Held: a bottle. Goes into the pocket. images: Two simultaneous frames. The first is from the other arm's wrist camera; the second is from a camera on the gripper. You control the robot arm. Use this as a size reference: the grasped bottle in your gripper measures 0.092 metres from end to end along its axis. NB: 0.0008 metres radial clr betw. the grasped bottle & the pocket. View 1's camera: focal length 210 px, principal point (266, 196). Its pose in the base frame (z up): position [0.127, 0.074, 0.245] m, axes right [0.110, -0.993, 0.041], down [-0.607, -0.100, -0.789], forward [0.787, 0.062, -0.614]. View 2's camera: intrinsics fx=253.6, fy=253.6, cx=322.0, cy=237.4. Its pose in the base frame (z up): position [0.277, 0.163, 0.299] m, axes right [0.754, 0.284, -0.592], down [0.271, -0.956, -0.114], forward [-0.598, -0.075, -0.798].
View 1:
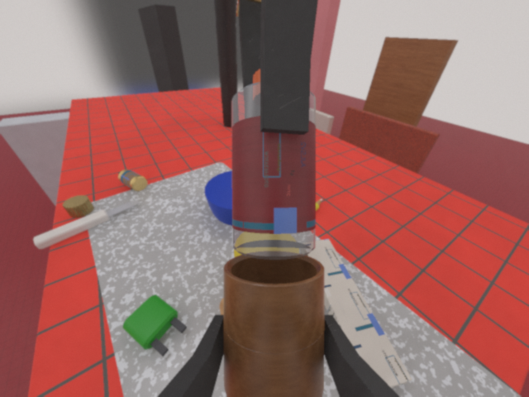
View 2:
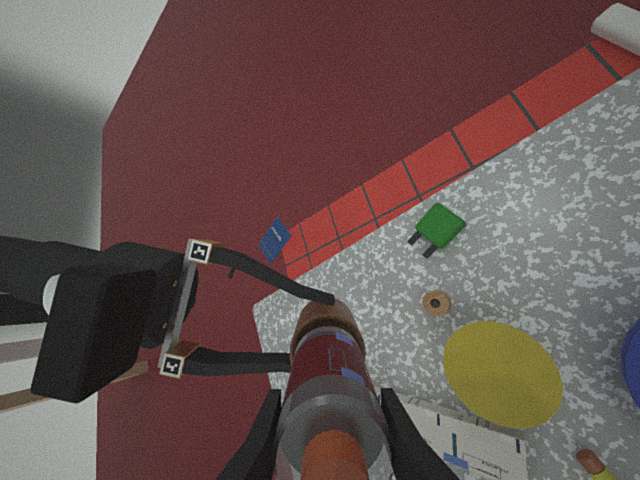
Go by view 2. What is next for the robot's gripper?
It's lined up and straight, so push it straight in.

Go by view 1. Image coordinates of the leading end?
(273, 247)

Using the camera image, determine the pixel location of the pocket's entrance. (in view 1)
(273, 264)

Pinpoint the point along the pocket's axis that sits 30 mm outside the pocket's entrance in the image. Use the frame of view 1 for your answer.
(273, 209)

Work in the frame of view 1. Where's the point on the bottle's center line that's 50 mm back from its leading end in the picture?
(273, 156)

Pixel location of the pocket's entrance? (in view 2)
(327, 353)

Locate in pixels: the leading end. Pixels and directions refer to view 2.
(327, 358)

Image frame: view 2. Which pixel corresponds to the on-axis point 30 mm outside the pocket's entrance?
(328, 375)

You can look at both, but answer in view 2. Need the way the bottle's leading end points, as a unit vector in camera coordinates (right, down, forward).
[0.00, 0.02, 1.00]

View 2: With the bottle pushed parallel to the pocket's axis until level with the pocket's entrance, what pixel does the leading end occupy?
(327, 353)

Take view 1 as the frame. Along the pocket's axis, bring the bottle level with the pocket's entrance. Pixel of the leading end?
(273, 264)
